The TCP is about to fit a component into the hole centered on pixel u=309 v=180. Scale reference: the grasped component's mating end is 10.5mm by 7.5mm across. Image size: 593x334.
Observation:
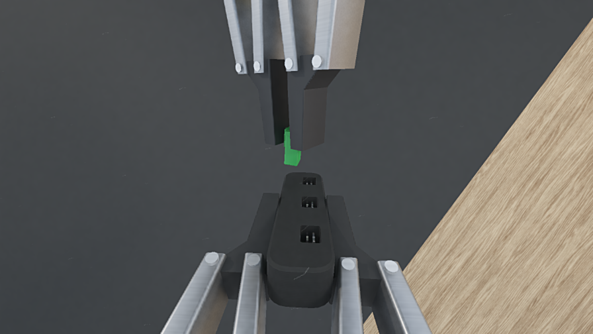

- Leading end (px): [292, 161]
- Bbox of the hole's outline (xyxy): [302, 177, 316, 184]
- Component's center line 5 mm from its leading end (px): [293, 153]
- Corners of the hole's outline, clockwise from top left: [302, 177], [315, 177], [316, 184], [302, 184]
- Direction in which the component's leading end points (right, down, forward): [-0.07, 0.90, 0.44]
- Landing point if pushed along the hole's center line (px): [292, 179]
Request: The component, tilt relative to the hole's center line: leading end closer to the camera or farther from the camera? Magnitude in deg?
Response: Farther, 6 degrees
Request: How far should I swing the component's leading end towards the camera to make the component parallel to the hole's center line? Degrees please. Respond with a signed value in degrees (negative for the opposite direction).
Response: 6
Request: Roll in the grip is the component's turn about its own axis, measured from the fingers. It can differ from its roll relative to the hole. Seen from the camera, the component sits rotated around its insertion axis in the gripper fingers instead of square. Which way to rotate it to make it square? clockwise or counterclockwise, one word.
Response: clockwise
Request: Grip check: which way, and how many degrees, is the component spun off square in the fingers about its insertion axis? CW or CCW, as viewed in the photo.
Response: CCW 29°
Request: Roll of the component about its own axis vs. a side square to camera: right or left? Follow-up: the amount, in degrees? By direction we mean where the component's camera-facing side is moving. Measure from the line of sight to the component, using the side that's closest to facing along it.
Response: Left, 11 degrees
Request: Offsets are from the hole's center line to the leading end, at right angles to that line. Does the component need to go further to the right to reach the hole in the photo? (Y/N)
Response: Y
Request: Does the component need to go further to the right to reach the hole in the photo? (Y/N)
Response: Y
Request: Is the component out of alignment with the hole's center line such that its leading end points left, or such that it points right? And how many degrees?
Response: Left, 3 degrees
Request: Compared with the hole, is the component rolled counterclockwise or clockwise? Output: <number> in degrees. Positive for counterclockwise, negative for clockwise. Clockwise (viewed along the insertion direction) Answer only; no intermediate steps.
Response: -9
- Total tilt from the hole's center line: 7 degrees
